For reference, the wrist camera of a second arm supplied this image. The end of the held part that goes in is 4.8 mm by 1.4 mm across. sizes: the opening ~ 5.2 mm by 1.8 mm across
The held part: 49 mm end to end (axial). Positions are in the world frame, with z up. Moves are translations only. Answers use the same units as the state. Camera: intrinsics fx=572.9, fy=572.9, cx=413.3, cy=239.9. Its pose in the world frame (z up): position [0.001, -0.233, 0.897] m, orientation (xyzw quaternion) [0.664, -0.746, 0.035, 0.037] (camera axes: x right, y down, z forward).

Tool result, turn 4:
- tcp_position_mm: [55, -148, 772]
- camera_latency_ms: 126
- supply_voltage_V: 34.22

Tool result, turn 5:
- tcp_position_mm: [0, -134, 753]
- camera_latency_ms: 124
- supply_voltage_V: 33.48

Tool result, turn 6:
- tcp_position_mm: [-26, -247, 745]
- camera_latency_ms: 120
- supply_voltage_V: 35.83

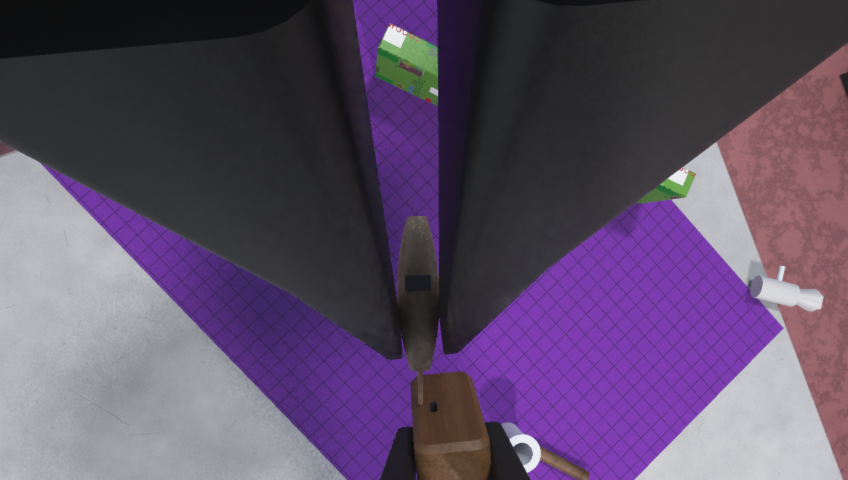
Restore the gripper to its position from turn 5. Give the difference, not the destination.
[26, 113, 8]
